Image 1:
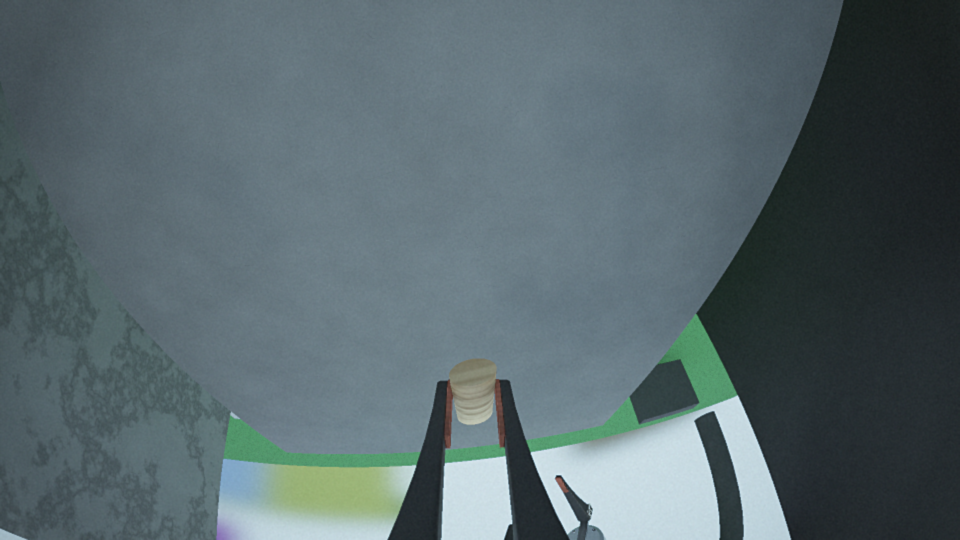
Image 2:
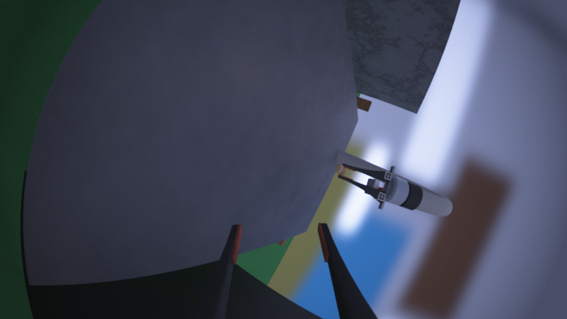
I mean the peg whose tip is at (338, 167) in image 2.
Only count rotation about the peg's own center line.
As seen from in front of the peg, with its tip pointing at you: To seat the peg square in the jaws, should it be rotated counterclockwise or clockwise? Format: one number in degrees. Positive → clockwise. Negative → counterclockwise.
-13
